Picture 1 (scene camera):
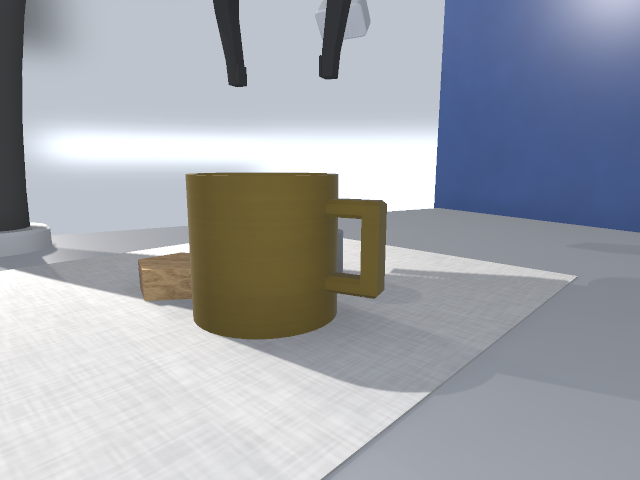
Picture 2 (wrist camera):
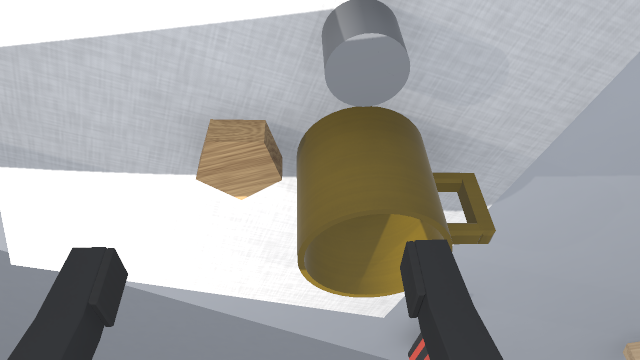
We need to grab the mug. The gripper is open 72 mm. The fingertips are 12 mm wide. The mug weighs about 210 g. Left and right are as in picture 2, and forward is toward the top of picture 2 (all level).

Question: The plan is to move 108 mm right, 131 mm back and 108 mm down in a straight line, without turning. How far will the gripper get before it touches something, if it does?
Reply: About 200 mm
